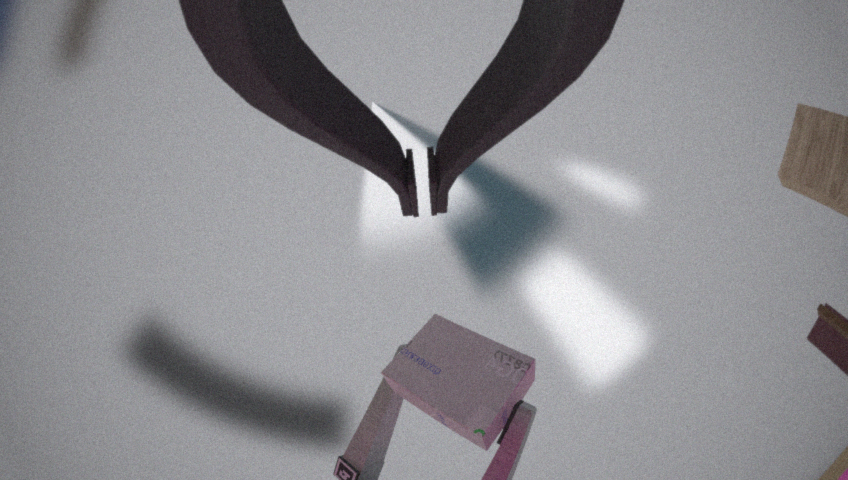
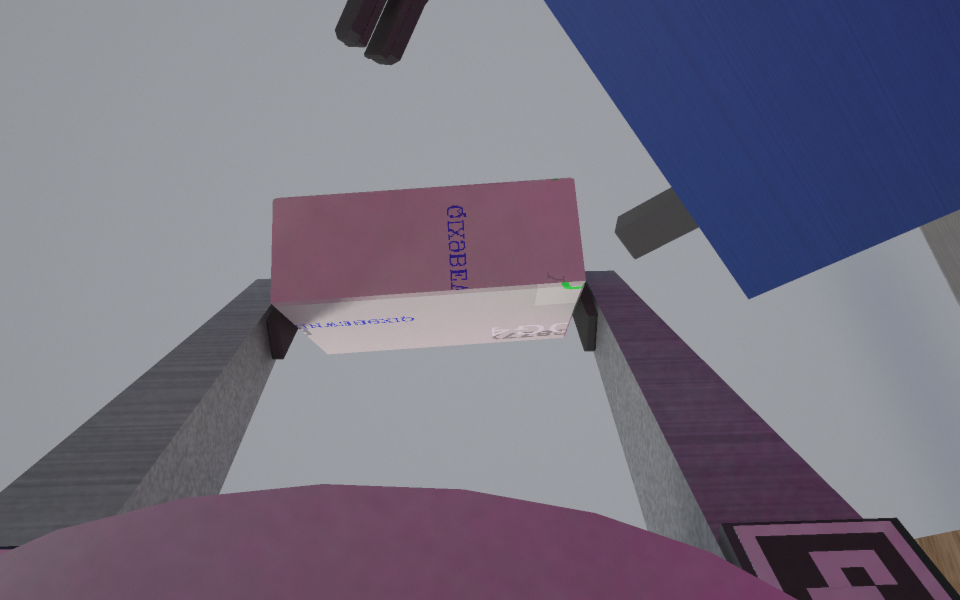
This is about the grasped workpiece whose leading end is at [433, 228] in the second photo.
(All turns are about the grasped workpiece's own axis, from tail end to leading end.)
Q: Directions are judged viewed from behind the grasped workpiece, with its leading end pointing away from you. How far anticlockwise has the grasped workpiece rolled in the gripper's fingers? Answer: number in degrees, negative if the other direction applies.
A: 2

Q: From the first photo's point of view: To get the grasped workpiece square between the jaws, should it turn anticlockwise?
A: yes

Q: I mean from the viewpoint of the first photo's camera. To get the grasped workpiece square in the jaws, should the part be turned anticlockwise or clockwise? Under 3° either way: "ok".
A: ok

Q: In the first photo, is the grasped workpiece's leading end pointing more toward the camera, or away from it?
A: toward
